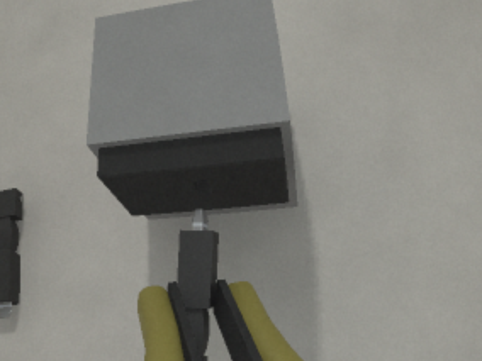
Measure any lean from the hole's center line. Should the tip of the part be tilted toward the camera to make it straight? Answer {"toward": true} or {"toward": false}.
{"toward": false}

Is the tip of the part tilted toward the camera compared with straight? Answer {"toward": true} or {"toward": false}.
{"toward": true}

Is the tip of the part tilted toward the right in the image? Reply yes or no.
yes
